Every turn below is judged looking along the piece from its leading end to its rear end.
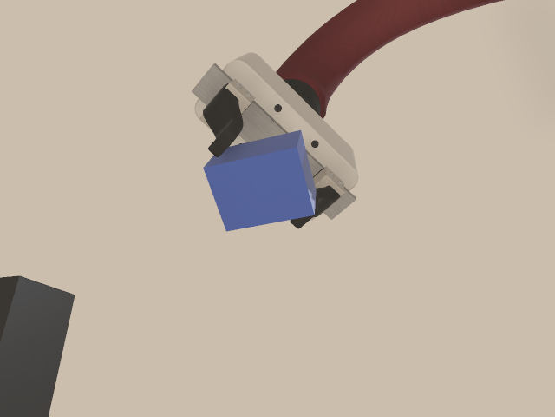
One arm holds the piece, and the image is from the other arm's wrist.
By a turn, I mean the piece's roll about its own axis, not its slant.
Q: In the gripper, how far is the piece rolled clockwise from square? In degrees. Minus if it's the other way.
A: 32
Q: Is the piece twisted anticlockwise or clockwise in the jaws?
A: Clockwise
